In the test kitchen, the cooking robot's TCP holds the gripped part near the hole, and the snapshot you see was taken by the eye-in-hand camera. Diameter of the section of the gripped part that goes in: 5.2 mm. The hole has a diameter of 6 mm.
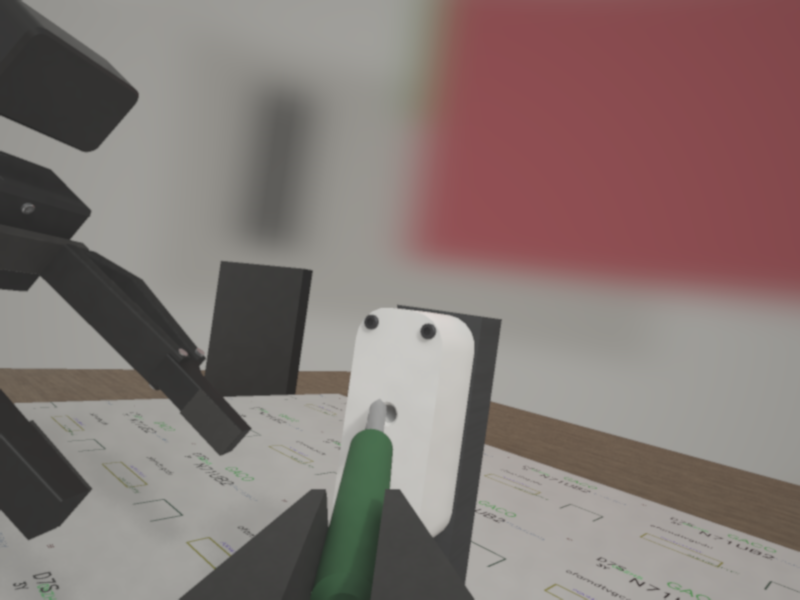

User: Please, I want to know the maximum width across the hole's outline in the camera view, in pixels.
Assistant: 19 px

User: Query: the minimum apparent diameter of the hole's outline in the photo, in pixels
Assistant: 16 px

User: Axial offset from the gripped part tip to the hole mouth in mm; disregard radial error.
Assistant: 3 mm

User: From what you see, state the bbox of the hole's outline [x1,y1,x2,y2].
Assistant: [379, 404, 395, 423]

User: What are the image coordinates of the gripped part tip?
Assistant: [379, 399]

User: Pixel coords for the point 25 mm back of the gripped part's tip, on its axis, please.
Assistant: [374, 432]

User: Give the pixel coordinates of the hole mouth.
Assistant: [387, 413]

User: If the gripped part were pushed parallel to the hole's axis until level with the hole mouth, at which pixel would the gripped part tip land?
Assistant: [384, 398]

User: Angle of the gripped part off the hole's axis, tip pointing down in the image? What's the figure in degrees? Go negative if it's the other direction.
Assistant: -21

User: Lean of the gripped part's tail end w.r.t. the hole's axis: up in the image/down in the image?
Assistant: Down

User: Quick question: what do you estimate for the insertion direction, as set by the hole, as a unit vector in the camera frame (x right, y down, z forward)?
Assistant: [0.47, 0.07, 0.88]

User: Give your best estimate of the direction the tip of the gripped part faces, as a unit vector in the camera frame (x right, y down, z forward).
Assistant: [0.03, -0.18, 0.98]

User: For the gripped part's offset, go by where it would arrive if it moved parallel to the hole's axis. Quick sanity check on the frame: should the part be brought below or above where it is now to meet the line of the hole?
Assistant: Below

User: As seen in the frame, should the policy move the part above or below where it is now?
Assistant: Below

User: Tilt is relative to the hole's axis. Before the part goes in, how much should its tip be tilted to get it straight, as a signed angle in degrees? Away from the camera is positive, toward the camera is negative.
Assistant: -23°

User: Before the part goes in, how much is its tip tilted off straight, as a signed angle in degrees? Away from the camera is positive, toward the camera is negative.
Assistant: +23°

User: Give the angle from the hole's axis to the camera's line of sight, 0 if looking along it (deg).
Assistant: 30°
